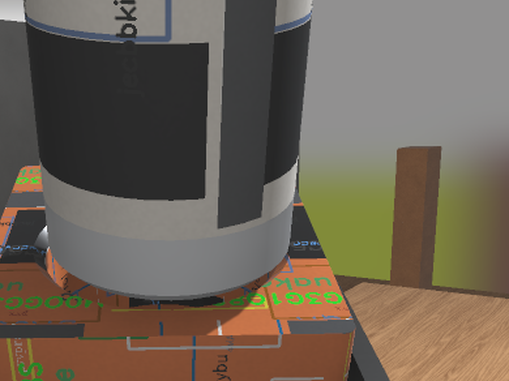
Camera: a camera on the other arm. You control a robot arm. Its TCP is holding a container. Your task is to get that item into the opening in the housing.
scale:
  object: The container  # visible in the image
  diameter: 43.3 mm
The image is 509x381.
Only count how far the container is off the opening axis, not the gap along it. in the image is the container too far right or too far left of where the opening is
too far right
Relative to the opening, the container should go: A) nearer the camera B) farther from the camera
B
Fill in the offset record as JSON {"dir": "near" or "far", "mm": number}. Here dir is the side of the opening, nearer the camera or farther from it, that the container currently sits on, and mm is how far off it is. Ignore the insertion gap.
{"dir": "near", "mm": 6.4}
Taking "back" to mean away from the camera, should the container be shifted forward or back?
back
